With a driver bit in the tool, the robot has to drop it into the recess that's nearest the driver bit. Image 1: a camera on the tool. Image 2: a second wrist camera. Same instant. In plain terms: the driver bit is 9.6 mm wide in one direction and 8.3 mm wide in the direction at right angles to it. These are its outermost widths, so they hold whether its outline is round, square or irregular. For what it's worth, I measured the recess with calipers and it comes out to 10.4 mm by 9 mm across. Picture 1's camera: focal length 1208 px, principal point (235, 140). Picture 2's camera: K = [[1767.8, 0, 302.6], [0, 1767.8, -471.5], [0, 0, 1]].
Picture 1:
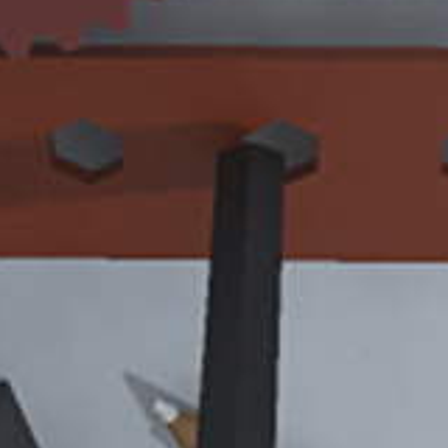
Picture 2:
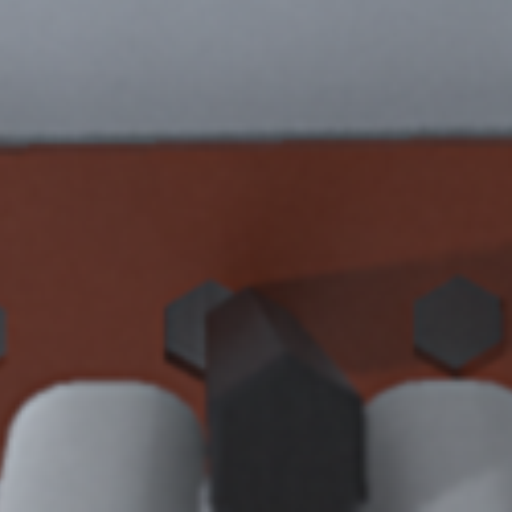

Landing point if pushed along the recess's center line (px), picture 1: (251, 153)
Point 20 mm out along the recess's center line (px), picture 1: (282, 259)
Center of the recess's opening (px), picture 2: (210, 333)
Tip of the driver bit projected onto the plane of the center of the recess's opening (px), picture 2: (247, 332)
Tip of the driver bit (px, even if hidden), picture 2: (247, 338)
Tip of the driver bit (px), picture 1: (251, 160)
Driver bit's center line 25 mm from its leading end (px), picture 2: (255, 360)
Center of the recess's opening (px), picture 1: (281, 154)
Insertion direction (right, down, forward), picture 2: [-0.03, 0.04, 1.00]
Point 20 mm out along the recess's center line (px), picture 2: (204, 430)
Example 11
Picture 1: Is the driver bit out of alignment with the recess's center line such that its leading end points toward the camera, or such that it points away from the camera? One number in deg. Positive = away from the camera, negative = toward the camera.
-18.6
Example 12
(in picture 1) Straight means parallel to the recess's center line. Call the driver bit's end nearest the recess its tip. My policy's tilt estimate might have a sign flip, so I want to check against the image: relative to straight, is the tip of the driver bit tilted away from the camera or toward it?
The tip is tilted toward the camera.
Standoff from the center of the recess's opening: 1.5 mm
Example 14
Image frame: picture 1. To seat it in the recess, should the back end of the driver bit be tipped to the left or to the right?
right
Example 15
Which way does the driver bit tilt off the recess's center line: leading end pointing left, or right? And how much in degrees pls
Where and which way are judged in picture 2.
0.9° left
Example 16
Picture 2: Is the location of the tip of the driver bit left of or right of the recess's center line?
Right
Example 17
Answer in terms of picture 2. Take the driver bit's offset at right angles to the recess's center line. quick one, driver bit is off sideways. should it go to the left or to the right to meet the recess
to the left
